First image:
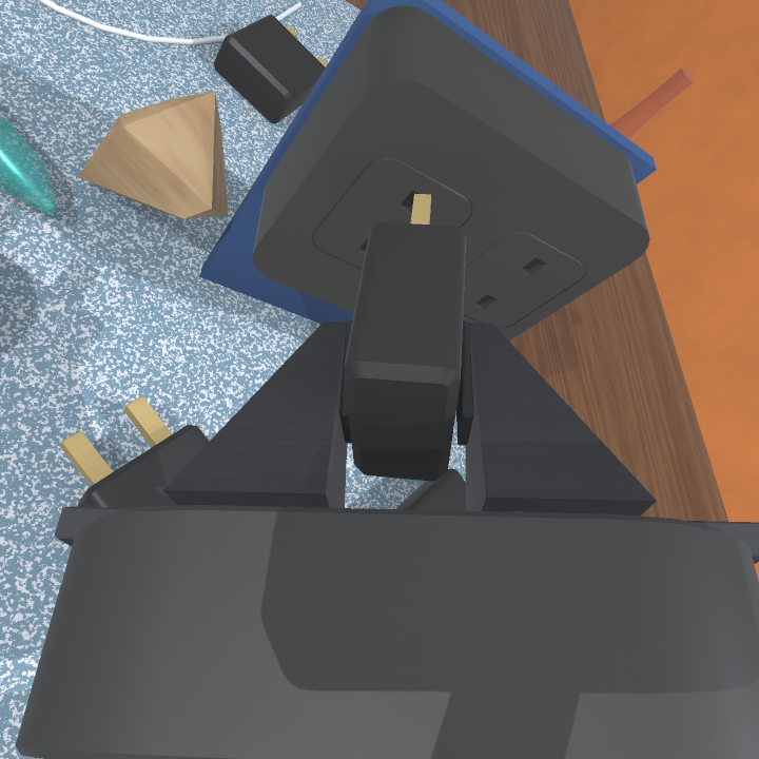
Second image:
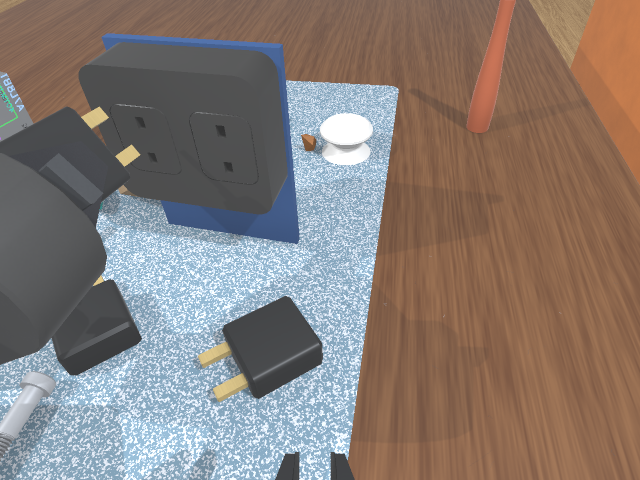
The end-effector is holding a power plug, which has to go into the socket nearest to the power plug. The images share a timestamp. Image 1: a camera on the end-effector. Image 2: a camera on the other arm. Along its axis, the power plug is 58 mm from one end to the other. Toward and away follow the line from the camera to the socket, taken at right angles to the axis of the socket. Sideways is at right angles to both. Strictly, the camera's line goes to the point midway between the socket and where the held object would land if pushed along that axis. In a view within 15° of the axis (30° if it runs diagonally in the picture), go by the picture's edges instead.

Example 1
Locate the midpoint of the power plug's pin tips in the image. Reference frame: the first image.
[421, 239]
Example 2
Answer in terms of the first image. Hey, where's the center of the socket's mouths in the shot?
[389, 226]
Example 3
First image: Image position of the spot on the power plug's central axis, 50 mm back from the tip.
[403, 400]
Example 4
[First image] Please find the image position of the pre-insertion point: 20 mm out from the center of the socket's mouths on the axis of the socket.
[387, 280]
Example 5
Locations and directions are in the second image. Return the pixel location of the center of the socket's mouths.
[146, 141]
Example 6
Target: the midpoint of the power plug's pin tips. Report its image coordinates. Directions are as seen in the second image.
[119, 132]
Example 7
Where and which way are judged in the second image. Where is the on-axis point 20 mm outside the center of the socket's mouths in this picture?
[126, 161]
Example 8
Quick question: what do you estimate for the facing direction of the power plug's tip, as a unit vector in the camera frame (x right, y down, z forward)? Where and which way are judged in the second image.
[0.38, -0.61, 0.70]
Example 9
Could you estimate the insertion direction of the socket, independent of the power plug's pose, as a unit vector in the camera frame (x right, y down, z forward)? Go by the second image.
[0.25, -0.68, 0.69]
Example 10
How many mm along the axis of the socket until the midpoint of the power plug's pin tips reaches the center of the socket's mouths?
17.1 mm
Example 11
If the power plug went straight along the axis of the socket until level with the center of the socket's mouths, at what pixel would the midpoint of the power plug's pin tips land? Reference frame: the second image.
[137, 115]
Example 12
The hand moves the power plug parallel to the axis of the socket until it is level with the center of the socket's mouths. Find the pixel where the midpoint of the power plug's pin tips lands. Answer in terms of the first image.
[421, 191]
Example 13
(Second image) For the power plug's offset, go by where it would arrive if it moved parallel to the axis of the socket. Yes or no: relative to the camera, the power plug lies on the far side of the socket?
No
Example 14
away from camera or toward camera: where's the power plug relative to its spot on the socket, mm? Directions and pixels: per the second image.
toward camera, 9.5 mm
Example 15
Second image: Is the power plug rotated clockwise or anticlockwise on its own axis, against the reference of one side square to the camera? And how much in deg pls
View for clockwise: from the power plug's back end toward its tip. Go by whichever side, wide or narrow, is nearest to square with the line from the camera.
Anticlockwise, 3.4°
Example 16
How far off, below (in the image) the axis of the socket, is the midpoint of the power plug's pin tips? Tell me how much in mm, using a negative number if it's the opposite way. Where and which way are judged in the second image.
-12.1
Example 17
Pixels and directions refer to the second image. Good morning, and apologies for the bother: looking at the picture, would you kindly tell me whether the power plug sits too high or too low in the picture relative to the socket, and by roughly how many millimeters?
Too high, by 12.1 mm
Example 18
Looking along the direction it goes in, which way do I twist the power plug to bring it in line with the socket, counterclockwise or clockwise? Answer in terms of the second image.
Twist it 35.0° clockwise.
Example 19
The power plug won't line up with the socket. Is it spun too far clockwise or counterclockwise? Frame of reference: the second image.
It's spun 35.0° too far counterclockwise.
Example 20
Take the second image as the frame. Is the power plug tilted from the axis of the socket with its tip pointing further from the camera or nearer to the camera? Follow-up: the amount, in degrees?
Nearer, 3.8°
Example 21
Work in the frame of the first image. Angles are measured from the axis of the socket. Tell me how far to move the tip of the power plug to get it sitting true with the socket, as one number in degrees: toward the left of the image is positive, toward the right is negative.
4.3°
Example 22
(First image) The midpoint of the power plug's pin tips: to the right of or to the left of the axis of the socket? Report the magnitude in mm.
Right, 8.5 mm
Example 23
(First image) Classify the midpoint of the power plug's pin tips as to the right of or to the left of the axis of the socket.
Right
